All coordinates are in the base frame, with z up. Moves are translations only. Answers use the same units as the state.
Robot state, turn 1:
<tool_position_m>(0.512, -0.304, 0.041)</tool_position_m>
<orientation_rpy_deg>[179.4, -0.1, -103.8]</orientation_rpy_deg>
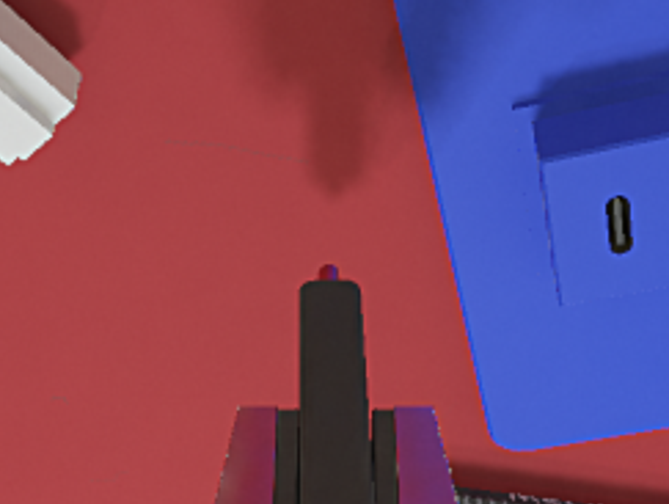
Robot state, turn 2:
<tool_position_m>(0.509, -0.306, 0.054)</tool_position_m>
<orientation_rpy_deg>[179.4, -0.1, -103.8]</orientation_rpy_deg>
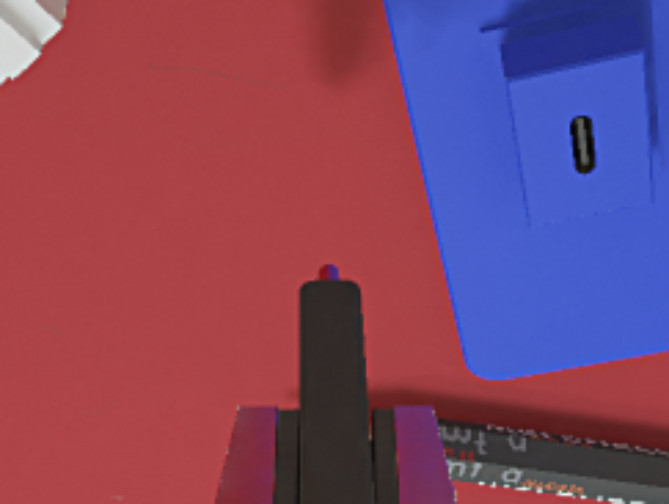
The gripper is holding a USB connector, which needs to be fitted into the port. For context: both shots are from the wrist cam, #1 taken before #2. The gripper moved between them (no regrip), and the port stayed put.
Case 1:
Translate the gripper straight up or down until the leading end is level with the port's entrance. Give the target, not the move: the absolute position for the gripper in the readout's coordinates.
(0.509, -0.306, 0.039)
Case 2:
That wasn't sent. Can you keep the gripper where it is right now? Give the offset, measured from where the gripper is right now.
(0.000, 0.000, 0.000)
